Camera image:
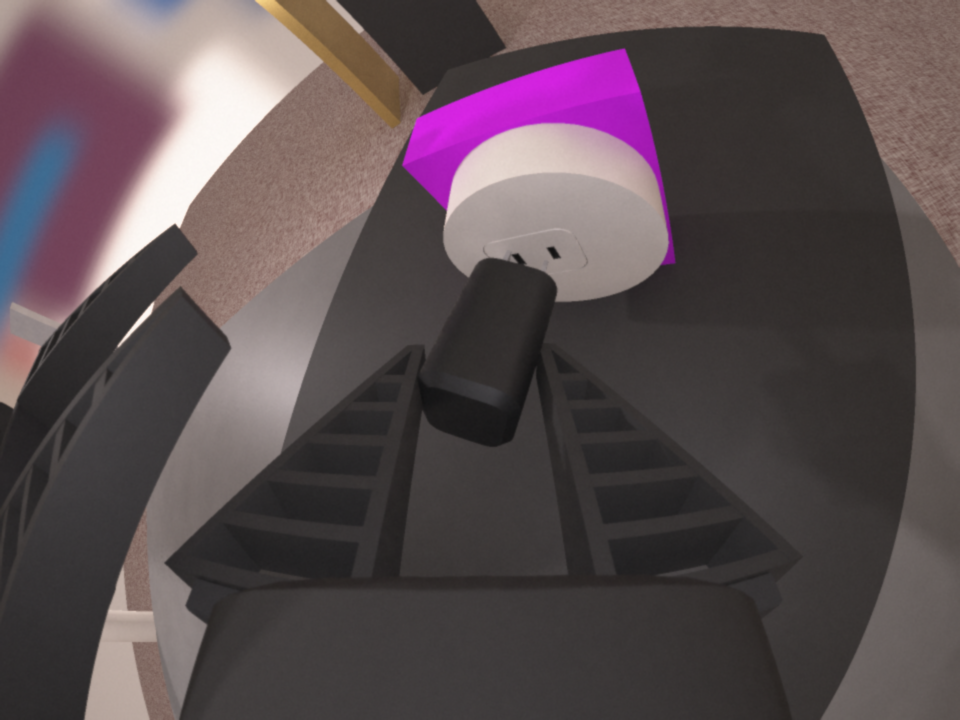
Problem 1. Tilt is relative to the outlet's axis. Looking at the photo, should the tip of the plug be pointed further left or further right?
It should be pointed further left.
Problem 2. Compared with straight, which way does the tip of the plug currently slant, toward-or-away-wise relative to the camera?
Away from the camera
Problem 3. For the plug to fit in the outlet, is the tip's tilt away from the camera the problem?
Yes
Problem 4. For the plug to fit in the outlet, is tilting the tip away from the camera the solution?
No
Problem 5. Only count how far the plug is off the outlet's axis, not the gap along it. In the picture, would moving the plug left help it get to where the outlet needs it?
No
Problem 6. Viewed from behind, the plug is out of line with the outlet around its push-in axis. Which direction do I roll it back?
Counterclockwise
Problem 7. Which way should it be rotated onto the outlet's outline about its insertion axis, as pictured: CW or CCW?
CCW
